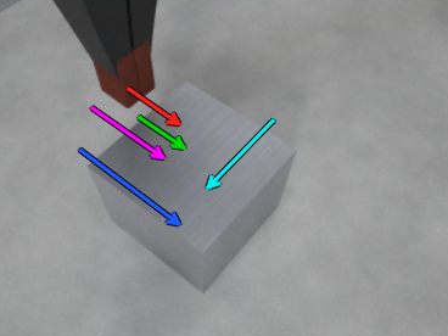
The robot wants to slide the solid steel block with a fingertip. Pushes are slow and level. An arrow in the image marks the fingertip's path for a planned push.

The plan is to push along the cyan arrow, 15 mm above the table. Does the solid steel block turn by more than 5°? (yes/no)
no
